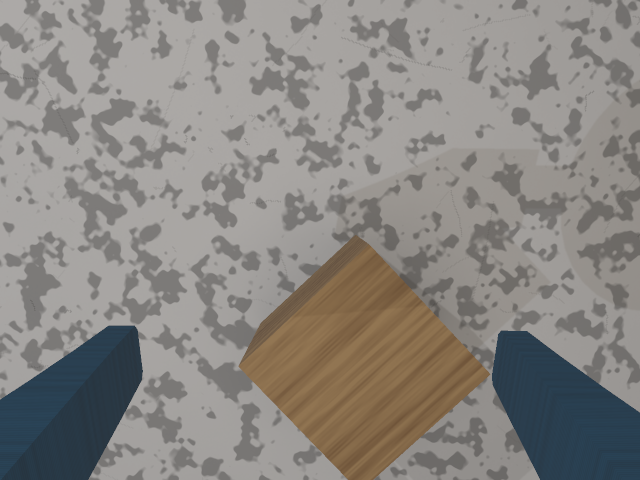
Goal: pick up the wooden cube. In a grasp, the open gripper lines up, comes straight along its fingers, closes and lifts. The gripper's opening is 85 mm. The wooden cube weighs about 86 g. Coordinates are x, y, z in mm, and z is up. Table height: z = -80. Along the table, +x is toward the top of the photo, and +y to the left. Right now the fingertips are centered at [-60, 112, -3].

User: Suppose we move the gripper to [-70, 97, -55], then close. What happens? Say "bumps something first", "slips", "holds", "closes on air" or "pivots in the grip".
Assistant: holds

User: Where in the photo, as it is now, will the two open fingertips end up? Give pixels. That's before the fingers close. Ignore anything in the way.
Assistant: [238, 332] and [479, 336]

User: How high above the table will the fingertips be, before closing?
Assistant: 25 mm

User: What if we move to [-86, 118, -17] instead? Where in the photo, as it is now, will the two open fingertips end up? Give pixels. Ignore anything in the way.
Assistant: [140, 428] and [451, 432]

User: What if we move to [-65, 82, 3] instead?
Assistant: [261, 379] and [635, 384]

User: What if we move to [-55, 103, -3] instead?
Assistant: [177, 332] and [533, 336]

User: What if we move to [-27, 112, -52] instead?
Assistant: [192, 212] and [443, 216]

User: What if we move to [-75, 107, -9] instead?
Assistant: [169, 402] and [502, 406]

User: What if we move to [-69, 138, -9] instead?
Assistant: [44, 381] and [381, 385]
